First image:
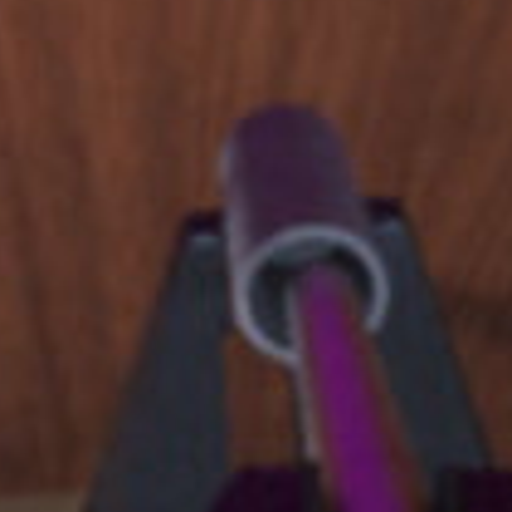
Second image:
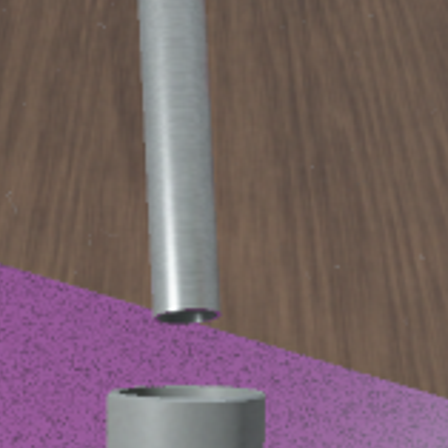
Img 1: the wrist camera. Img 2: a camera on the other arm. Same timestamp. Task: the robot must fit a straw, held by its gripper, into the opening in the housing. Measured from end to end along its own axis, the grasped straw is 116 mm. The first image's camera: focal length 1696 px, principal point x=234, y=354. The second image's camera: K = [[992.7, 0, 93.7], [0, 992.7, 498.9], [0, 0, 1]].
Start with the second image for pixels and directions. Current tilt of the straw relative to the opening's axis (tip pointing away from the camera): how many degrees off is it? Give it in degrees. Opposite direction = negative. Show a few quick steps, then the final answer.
If it were straight, the straw would be seen about 89° from end-on
It's seen about 103° from end-on
Its back end leans 103 - 89 = 14° further from the camera, so its tip points nearer to the camera
So: -14
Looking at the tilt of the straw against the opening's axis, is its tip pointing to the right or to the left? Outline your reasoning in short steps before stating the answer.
Tip at x=187, y=316
30 mm back along its center line: x=176, y=97
If it were straight, that would be at x=190, y=77
The difference has a component of 14.4 px to the left
At about 7.66 px/mm, that's 14.4 / 7.66 = 1.9 mm
Its back end leans asin(1.9 / 30) = 4° that way, so its tip points to the right
So: Right
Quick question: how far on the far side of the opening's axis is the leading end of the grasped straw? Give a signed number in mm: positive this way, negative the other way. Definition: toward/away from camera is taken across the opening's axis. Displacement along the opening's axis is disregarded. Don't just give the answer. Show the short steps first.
The second image: tip at x=187, y=316, opening at x=186, y=391
The first image: tip at x=321, y=298, opening at x=312, y=296
Let g be the gap along the axis, d the offset away from the second image's camera, and s the offset to the right in the second image
s ≈ 0.0 mm
In the second image it looks 9.9 mm out along the axis: 1.0 g + 0.08 d = 9.9
In the first image it looks 0.4 mm out along the axis: 0.44 g - 0.87 d + 0.22 s = 0.4
Solving: g = 9.6 mm, d = 4.4 mm
So: 4.4
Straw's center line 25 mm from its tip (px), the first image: x=331, y=342
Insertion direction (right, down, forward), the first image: [-0.06, -0.46, 0.89]
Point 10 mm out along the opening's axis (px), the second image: x=187, y=313
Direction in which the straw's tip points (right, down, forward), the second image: [0.04, 1.00, -0.06]
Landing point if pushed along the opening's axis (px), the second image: x=186, y=389
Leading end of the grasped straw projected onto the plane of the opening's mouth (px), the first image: x=313, y=267
